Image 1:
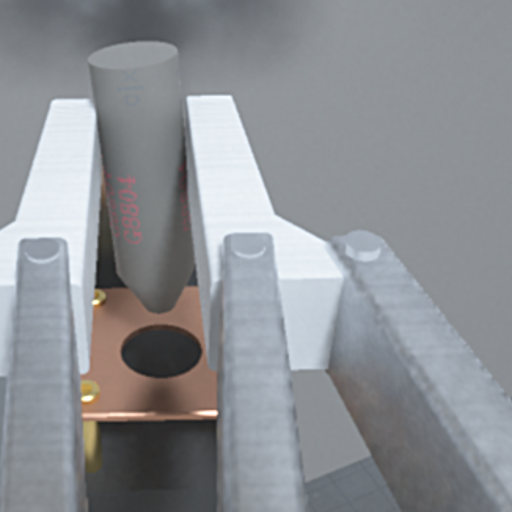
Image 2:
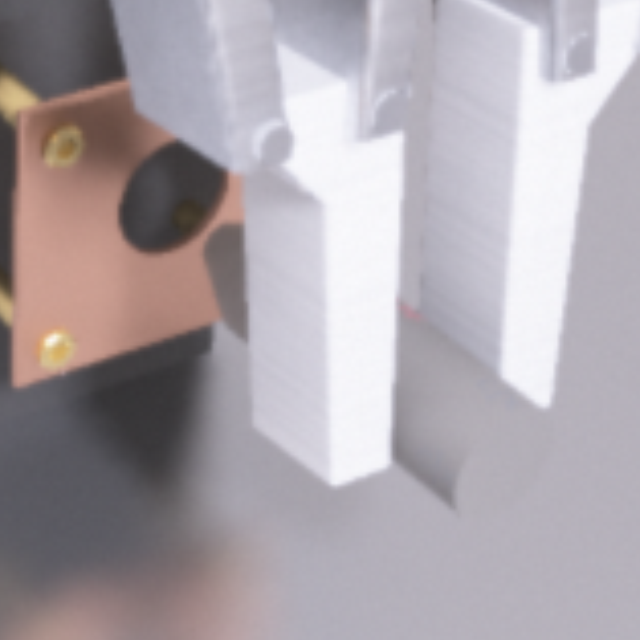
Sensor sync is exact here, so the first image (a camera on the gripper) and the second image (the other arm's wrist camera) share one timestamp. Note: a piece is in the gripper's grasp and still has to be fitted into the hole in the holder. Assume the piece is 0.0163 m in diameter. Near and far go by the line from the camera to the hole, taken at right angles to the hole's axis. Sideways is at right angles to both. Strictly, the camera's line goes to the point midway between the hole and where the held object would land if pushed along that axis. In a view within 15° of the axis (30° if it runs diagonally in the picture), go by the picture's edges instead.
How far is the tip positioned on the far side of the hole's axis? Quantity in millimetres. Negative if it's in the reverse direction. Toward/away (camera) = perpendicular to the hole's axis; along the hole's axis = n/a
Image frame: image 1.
0.7
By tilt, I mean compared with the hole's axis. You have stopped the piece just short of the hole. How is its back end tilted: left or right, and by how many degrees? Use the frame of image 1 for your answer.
Left, 4°
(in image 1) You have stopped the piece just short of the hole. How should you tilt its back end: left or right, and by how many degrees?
Right, 4°
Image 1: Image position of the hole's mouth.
(161, 349)
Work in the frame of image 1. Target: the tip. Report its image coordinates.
(160, 304)
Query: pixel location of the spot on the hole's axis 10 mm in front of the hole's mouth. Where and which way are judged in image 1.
(160, 312)
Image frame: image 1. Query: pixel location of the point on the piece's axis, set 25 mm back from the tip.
(148, 200)
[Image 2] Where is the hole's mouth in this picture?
(174, 196)
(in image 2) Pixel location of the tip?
(222, 244)
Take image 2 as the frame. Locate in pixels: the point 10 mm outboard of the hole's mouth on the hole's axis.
(215, 233)
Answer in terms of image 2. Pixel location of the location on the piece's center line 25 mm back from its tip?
(344, 338)
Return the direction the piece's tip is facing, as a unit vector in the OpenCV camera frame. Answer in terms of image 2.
[-0.62, -0.58, 0.53]
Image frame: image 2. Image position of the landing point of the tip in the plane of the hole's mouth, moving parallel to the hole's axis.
(174, 200)
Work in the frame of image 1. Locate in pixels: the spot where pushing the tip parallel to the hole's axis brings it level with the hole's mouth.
(161, 347)
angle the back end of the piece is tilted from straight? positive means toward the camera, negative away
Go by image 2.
-3°
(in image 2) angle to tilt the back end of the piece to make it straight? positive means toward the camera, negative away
+3°
